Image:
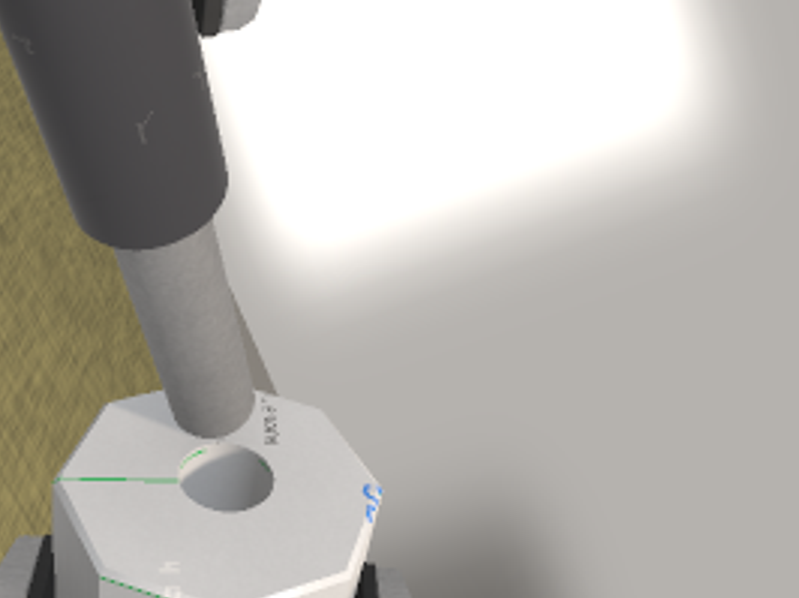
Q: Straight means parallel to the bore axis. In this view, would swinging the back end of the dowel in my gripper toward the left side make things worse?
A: Yes

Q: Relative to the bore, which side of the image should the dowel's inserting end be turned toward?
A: Left

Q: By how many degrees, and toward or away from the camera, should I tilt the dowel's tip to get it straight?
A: 17 degrees, toward the camera.

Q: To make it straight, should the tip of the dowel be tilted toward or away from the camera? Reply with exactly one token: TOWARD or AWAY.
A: TOWARD

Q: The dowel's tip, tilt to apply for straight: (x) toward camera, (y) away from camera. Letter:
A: x

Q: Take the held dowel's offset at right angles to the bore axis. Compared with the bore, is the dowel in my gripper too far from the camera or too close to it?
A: It's too far from the camera.

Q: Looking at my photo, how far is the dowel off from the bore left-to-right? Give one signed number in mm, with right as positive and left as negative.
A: -3.0 mm

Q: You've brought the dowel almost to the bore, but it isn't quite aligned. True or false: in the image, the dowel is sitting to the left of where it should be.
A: True
